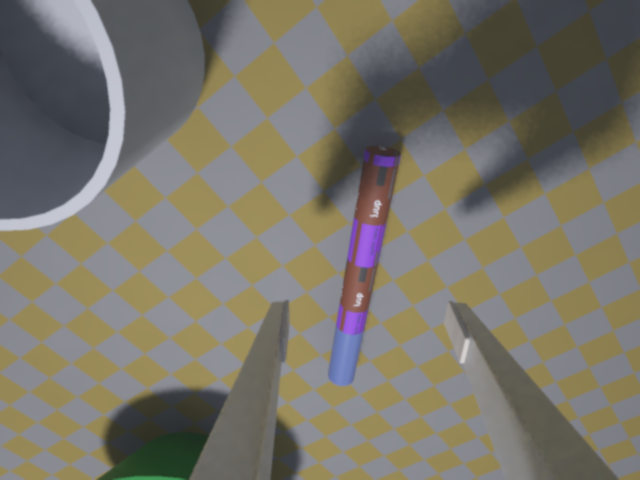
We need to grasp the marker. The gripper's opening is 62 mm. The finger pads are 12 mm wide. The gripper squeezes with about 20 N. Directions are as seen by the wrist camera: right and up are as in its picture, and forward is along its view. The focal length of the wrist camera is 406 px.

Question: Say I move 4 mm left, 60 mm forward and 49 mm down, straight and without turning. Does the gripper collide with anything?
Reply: No.

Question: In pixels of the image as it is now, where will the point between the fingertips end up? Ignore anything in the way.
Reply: (346, 382)

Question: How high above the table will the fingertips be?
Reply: 29 mm
